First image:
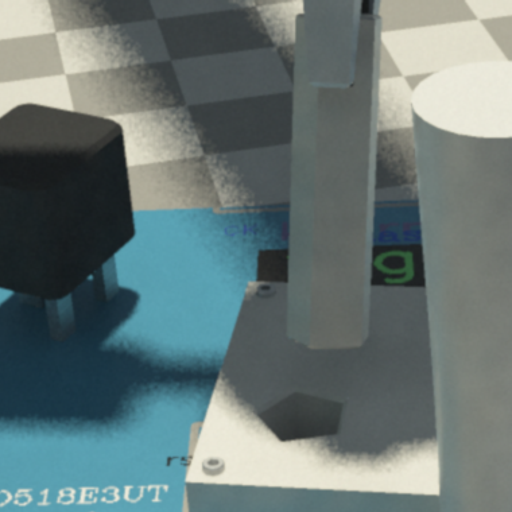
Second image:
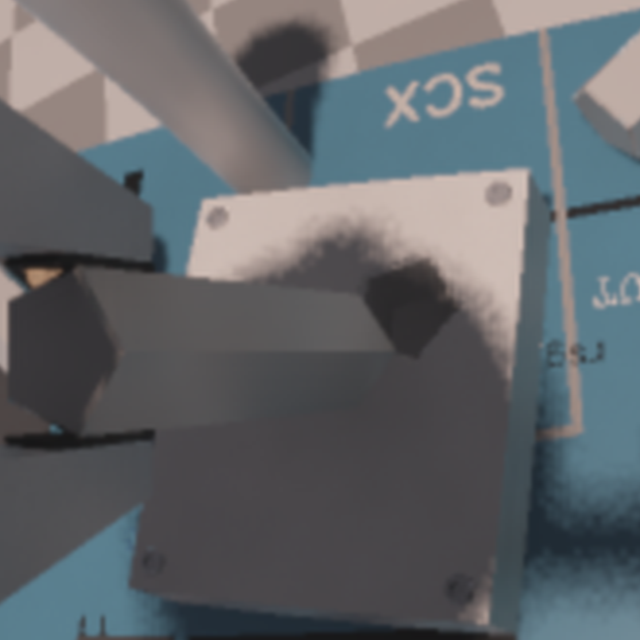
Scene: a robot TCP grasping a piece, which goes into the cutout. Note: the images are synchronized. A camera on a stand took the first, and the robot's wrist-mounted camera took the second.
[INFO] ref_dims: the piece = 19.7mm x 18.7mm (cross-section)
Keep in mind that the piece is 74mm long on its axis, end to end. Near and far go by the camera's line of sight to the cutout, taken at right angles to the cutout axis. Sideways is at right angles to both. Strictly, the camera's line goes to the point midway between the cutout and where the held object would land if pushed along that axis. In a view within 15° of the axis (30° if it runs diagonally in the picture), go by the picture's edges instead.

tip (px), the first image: [329, 341]
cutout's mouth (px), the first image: [302, 414]
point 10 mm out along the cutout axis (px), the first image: [300, 378]
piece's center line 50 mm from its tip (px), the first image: [337, 125]
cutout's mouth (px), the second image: [403, 305]
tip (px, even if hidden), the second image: [344, 351]
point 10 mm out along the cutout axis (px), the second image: [383, 283]
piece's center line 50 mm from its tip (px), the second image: [176, 351]
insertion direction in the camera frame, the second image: [0.35, 0.36, 0.86]
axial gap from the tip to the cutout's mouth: 11.7 mm
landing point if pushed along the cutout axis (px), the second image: [370, 373]
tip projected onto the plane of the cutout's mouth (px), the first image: [331, 382]
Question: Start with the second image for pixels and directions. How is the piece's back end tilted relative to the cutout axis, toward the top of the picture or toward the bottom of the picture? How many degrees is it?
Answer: down, 16°
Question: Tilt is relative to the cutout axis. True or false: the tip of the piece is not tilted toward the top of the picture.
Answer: False
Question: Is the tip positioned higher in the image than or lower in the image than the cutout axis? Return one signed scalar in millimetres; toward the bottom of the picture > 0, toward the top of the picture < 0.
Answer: 13.5
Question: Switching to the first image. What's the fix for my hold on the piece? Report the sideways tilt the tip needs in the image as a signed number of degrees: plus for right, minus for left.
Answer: 5°
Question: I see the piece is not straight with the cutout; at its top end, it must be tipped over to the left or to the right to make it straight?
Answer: It must be tipped to the left.
